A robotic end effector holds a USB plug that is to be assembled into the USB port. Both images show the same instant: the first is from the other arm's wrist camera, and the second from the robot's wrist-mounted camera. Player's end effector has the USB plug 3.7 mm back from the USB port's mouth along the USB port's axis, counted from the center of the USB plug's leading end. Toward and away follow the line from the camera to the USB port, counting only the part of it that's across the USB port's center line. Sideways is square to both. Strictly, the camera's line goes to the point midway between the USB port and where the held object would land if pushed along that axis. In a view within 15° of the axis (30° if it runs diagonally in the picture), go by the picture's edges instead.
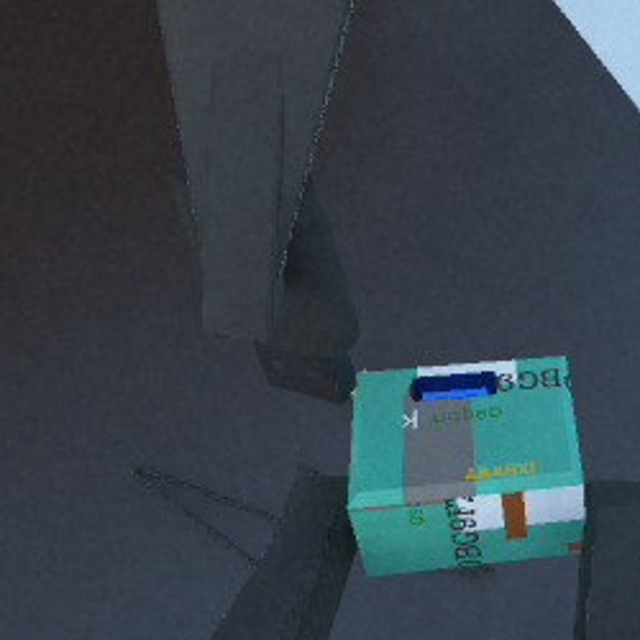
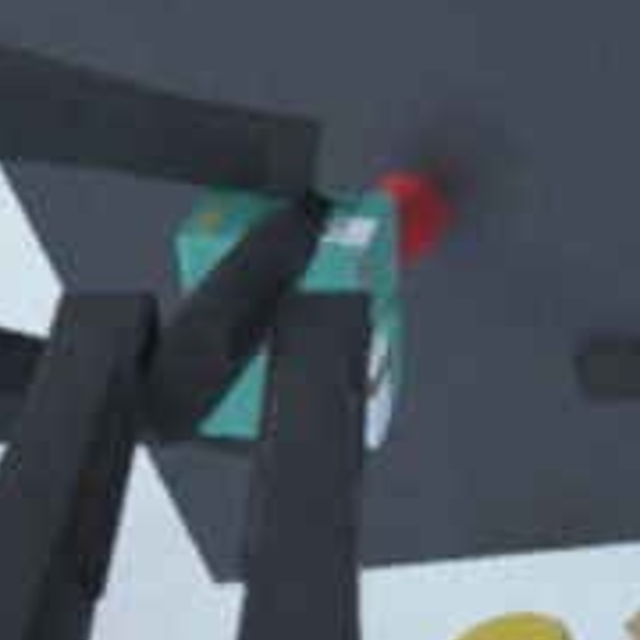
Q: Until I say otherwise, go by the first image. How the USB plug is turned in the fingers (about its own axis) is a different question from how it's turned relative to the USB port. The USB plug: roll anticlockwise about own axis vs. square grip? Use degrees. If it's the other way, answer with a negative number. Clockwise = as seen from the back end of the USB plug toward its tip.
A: -26.2

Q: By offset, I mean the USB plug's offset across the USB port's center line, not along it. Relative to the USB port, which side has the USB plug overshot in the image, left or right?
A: Left

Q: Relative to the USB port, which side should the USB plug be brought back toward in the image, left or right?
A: Right

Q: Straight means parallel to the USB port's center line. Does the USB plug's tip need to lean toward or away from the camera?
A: It needs to lean toward the camera.

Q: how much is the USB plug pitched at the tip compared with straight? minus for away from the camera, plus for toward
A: -4.1°

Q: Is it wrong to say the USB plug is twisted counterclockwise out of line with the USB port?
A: Yes

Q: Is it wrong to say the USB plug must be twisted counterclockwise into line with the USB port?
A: No
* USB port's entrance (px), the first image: (454, 385)
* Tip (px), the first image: (313, 384)
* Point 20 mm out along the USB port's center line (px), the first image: (438, 284)
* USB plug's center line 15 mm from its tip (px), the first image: (289, 312)
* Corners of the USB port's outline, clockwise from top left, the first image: (411, 377), (495, 370), (497, 394), (411, 401)
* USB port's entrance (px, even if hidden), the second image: (327, 345)
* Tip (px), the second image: (304, 228)
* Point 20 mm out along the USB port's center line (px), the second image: (286, 426)
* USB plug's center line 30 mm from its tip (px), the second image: (212, 342)
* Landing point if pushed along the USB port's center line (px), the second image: (311, 216)
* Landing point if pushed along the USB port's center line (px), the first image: (319, 402)

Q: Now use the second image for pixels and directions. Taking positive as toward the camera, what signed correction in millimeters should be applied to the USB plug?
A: -16.9 mm
